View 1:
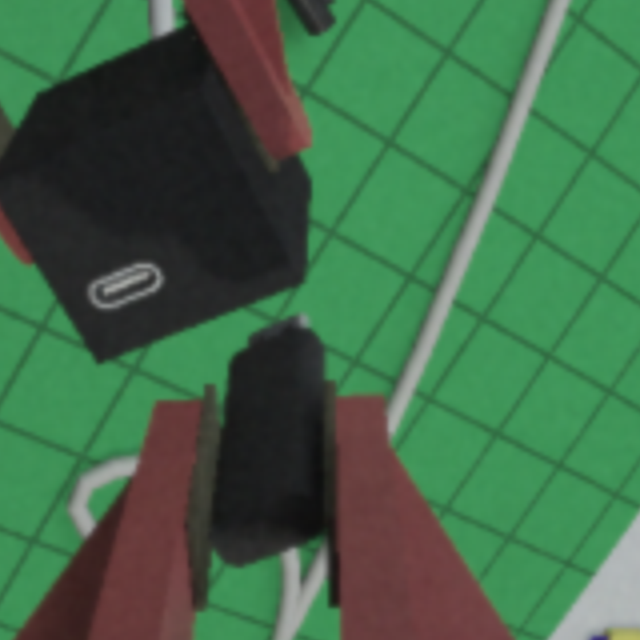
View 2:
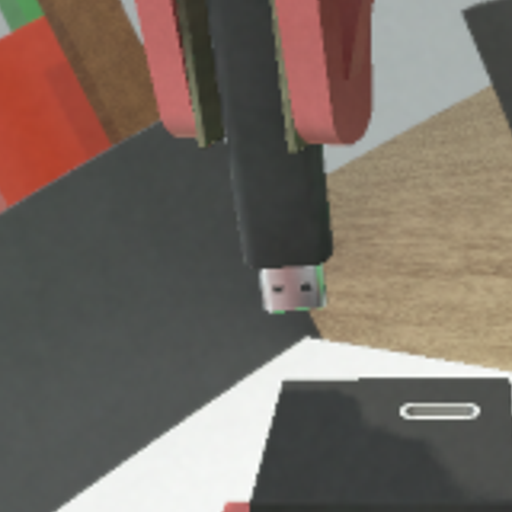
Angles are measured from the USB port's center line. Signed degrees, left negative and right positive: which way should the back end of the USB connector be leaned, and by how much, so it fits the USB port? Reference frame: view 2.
+3.1°
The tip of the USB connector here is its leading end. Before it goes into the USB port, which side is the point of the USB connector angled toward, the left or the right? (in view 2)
It's angled toward the right.
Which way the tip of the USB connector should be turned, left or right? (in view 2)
It should be turned to the left.
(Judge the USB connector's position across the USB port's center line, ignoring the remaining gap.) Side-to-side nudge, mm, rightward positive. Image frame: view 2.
18 mm
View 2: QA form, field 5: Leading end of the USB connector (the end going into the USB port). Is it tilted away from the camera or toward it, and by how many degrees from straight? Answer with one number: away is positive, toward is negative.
3.5°
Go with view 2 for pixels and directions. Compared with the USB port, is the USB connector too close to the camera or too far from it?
Too far
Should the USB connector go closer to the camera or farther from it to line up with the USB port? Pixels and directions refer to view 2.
Closer
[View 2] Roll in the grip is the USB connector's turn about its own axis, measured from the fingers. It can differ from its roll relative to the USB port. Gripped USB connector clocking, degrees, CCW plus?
+23.2°
